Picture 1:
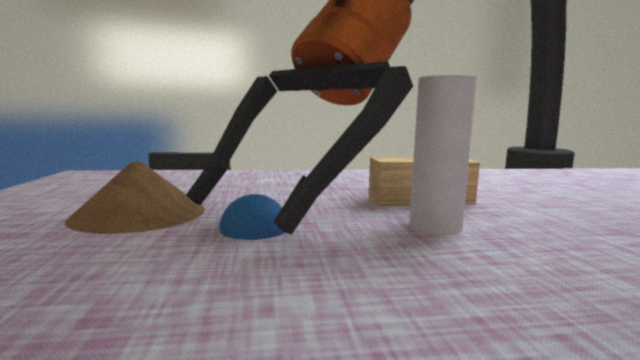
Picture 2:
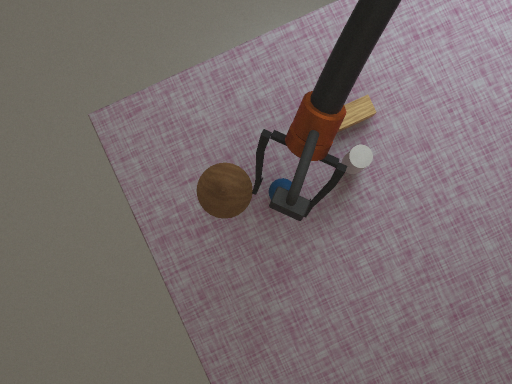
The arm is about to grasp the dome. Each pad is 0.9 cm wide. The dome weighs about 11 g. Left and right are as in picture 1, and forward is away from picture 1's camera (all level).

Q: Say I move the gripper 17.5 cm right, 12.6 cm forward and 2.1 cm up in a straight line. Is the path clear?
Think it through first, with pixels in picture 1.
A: Path of the gripper's tip: (232, 212) to (465, 154)
Height above the table: 1.4 cm to 3.5 cm
After 0.7 cm, a finger hits the plastic cylinder at (421, 86).
Answer: No.
